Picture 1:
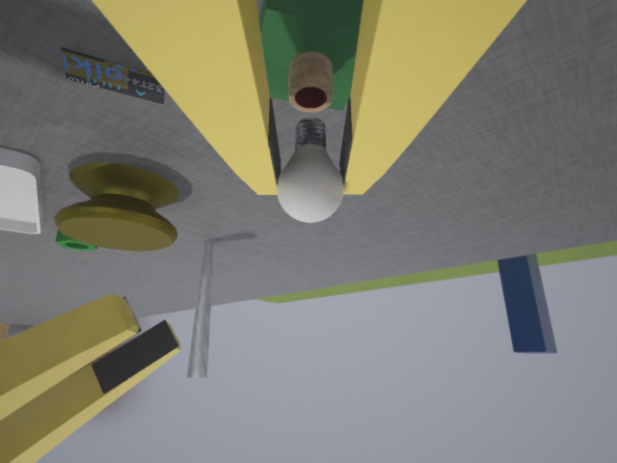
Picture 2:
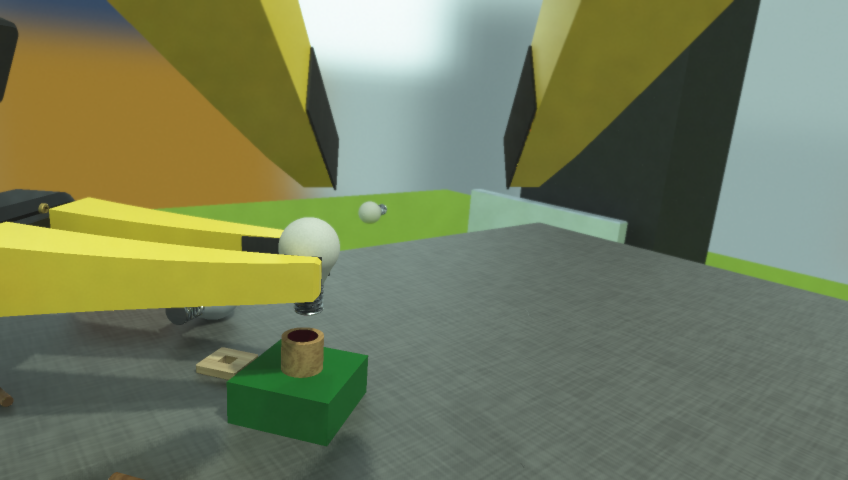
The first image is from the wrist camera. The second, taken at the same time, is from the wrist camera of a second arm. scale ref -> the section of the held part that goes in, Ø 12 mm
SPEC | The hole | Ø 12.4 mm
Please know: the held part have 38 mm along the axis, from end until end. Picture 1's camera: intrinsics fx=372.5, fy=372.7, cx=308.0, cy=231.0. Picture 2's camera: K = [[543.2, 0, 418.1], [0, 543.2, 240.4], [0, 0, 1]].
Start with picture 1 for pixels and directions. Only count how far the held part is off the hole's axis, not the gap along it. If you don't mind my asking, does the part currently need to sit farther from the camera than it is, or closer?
closer

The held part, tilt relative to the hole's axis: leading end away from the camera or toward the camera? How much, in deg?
0°
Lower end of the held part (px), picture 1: (310, 126)
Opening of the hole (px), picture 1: (310, 98)
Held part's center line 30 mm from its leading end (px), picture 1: (310, 198)
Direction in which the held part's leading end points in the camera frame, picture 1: [0.01, -0.94, 0.34]
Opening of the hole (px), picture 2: (302, 335)
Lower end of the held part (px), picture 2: (308, 310)
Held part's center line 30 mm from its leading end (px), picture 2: (309, 238)
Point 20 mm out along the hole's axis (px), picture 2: (303, 289)
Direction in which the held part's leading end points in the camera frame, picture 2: [-0.07, 0.96, 0.26]
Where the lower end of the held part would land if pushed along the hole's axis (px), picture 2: (307, 336)
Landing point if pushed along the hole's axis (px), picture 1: (310, 101)
